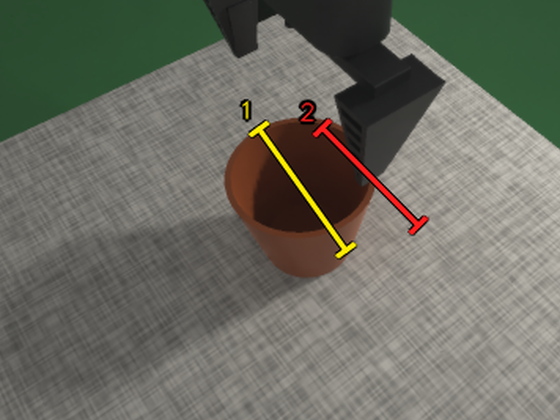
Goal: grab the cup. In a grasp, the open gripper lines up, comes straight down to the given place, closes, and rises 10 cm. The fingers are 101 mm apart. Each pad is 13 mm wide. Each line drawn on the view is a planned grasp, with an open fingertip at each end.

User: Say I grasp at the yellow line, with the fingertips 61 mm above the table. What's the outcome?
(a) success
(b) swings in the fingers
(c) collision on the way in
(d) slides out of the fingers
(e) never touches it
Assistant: a
